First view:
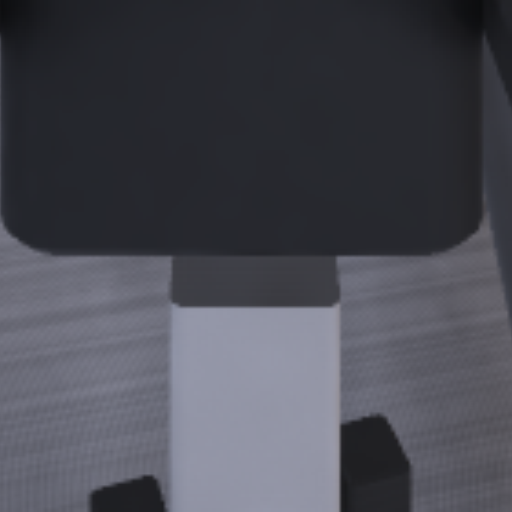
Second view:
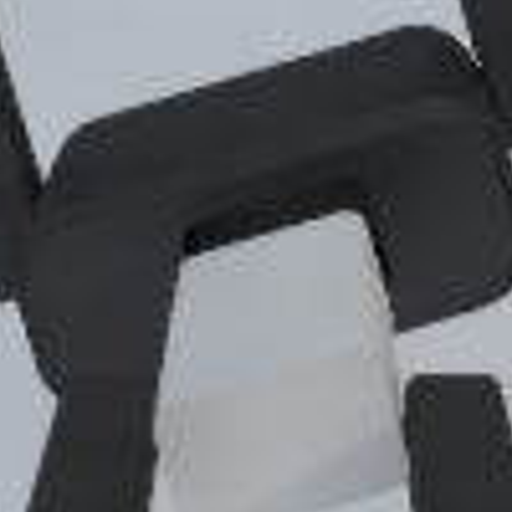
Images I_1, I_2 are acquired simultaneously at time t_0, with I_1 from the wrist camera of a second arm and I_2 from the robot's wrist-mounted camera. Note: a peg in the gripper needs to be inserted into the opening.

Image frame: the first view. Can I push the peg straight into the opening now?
Yes. It's lined up and straight, so guide it straight in.
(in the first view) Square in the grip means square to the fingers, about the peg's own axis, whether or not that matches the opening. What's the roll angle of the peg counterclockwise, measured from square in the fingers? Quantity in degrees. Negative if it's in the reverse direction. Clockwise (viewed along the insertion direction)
17
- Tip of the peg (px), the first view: (254, 269)
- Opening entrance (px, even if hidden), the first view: (255, 198)
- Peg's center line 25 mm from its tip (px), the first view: (254, 487)
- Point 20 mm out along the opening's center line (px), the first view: (256, 371)
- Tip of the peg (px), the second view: (284, 291)
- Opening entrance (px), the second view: (286, 259)
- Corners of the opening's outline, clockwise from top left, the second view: (175, 227), (361, 171), (396, 290), (211, 346)
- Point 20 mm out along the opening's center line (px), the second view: (285, 344)
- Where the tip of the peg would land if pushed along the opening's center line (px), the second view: (285, 259)
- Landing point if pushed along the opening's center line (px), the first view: (254, 198)
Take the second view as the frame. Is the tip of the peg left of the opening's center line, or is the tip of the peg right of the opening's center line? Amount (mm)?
0 mm
